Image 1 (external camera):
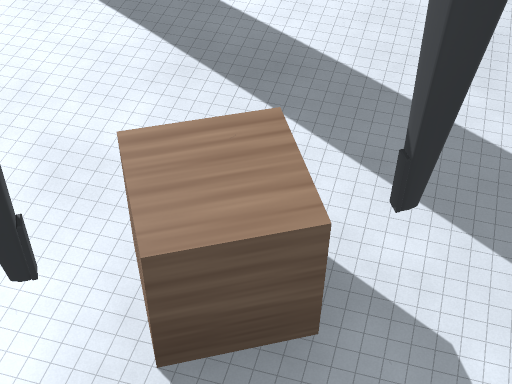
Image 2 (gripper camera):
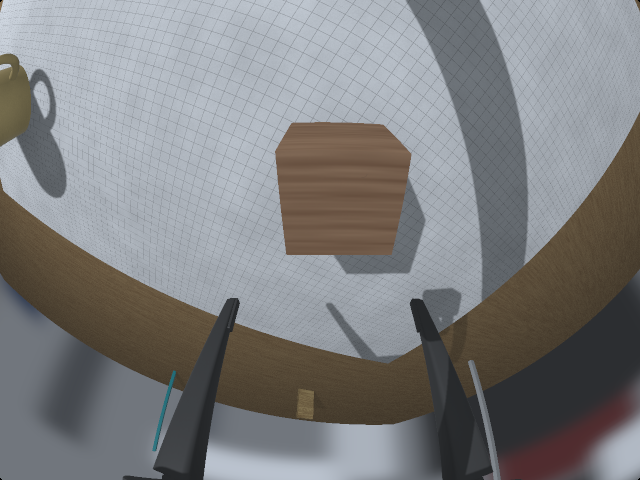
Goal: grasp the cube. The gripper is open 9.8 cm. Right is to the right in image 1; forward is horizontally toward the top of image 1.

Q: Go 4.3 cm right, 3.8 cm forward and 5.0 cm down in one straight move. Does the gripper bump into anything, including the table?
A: Yes.
